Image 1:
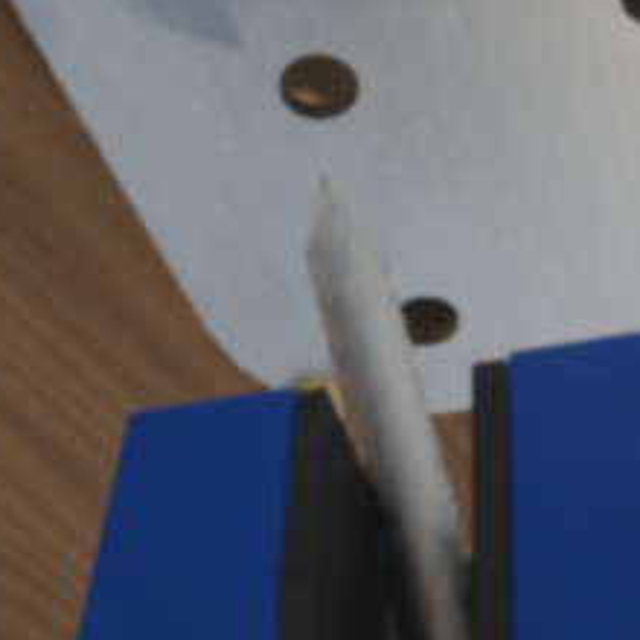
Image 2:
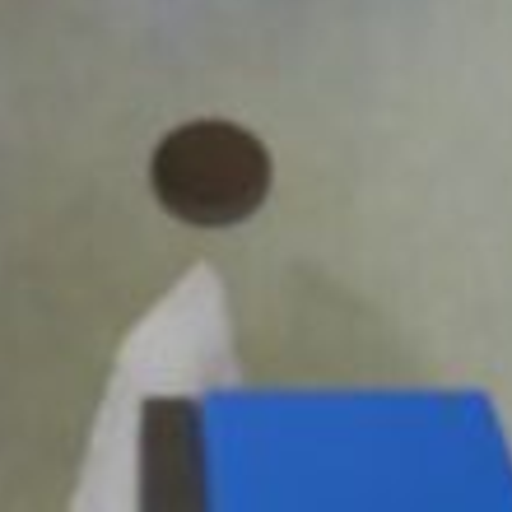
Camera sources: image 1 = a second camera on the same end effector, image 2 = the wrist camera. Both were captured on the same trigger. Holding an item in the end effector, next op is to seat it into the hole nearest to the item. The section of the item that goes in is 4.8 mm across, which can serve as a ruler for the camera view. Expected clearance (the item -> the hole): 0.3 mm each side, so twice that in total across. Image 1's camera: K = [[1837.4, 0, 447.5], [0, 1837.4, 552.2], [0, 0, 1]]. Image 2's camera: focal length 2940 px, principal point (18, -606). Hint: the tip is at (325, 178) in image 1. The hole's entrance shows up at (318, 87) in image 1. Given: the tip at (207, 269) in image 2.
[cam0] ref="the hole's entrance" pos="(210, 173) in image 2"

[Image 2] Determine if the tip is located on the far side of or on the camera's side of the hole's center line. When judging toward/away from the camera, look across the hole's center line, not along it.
Camera's side
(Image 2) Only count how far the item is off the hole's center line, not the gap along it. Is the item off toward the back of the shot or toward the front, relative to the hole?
Toward the front
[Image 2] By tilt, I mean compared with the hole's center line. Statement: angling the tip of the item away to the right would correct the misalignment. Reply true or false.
false
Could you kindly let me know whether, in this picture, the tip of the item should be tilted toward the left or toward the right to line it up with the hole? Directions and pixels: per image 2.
The tip should be tilted toward the left.
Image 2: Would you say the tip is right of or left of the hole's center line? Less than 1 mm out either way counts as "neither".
neither
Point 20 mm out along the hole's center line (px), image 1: (318, 297)
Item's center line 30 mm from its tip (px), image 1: (414, 520)
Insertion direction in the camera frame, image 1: [-0.04, -0.79, 0.61]
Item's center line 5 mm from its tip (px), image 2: (188, 338)
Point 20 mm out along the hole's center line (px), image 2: (216, 453)
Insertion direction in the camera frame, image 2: [0.05, -0.28, 0.96]
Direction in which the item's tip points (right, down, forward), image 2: [0.22, -0.27, 0.94]
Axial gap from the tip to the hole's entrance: 8.6 mm
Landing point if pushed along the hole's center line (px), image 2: (206, 161)
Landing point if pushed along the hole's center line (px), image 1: (324, 94)
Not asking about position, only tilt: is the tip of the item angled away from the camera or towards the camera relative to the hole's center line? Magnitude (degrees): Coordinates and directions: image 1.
Away, 3°
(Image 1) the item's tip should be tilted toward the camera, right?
yes
